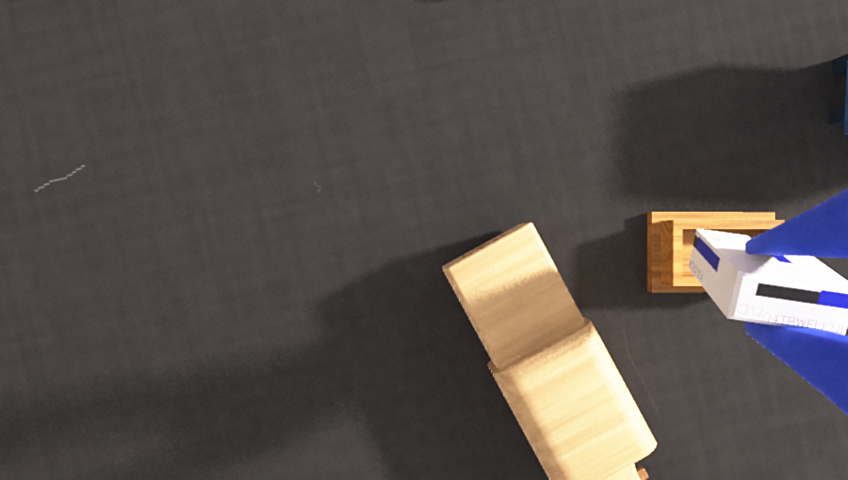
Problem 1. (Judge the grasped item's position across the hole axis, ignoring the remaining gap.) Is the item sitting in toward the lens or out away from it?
in

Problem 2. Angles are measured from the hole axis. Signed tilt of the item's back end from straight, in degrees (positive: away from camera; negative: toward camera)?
-8°

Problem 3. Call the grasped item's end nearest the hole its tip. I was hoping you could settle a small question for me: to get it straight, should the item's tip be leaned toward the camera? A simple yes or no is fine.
Yes

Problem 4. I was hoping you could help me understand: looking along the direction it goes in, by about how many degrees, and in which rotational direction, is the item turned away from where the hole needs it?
7° clockwise

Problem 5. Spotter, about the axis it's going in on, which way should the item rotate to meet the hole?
Counterclockwise

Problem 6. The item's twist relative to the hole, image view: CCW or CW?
CW

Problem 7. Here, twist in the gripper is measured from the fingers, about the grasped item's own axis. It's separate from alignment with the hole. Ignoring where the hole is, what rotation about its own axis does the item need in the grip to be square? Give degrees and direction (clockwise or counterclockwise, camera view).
9° counterclockwise

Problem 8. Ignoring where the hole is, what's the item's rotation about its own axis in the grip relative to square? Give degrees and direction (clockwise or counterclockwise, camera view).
9° clockwise

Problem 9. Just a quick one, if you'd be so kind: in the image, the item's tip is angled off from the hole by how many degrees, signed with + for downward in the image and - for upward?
-14°

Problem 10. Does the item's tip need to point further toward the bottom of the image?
Yes
